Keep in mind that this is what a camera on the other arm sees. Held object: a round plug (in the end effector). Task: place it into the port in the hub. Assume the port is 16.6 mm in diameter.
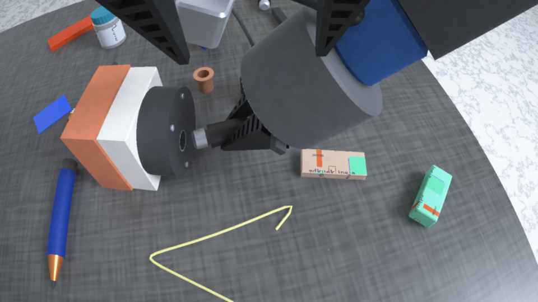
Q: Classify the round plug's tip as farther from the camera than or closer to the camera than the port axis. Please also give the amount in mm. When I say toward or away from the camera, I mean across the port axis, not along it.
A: Unclear from this view: somewhere between 11 mm closer and 2 mm farther. I'd look again from closer, or from another side.
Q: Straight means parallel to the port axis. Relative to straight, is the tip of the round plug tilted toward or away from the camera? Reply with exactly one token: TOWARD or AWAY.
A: TOWARD
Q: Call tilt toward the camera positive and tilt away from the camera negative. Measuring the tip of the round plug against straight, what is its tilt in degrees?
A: +13°
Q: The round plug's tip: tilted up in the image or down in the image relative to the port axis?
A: down
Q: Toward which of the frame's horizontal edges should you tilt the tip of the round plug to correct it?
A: Toward the top edge
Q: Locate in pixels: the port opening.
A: x=182, y=140
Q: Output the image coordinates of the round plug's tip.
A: x=193, y=140
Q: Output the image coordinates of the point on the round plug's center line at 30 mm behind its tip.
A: x=227, y=132
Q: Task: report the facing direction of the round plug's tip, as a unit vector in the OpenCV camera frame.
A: [-0.95, 0.24, -0.19]
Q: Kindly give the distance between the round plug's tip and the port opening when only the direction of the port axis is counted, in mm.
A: 9 mm
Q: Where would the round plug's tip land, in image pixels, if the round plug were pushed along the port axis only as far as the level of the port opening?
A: x=182, y=139
